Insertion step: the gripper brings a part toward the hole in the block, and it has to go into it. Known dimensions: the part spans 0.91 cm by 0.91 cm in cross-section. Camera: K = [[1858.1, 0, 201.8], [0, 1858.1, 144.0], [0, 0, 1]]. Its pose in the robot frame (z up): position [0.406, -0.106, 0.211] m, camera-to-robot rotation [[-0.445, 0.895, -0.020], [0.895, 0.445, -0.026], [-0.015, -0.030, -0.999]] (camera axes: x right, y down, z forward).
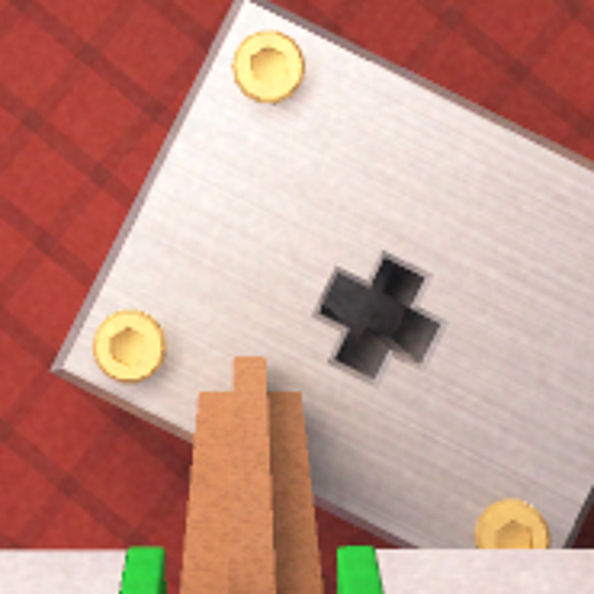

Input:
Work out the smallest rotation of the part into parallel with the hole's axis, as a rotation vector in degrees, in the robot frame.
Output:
[4, -9, 0]
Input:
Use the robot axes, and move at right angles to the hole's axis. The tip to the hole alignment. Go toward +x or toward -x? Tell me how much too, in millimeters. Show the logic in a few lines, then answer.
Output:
Move to the right ≈ 11.7 mm, along [-0.45, 0.90, 0.00]
Move toward the bottom of the picture ≈ -7.6 mm, along [0.90, 0.45, 0.00]
x: 11.7 × -0.45 + -7.6 × 0.9 = -12.1 mm
So: -x, 12.1 mm
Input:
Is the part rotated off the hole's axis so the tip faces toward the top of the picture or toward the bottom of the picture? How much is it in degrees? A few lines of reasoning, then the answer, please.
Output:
Tip at [250, 405]
30 mm back along its center line: [250, 518]
If it were straight, that would be at [254, 451]
The difference has a component of 68.4 px toward the bottom of the picture
At about 13.75 px/mm, that's 68.4 / 13.75 = 5.0 mm
Its tail end leans asin(5.0 / 30) = 10° that way, so its tip points toward the top of the picture
So: up, 10 degrees
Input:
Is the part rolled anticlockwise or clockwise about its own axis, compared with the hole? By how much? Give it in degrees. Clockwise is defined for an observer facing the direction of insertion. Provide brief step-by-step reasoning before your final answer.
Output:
Across its tip, its midline runs from [199, 405] to [301, 405]
Matched to the hole, that would run from [204, 383] to [295, 427]
So it's rolled about 27° anticlockwise
So: anticlockwise, 27 degrees
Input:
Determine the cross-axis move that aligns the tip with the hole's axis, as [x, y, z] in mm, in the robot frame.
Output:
[-12.0, 7.1, 0.0]
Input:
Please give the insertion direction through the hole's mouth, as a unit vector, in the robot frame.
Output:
[0.00, 0.00, -1.00]
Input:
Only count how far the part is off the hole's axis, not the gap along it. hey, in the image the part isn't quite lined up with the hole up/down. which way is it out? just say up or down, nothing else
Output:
down
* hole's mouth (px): [380, 318]
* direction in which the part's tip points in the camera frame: [0.02, -0.14, 0.99]
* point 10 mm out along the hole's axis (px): [389, 326]
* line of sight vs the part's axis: 16 degrees
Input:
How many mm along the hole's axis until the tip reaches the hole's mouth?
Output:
Unclear from nearly end-on: roughly 0 to 13 mm. A side view would settle it.
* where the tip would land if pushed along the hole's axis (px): [249, 403]
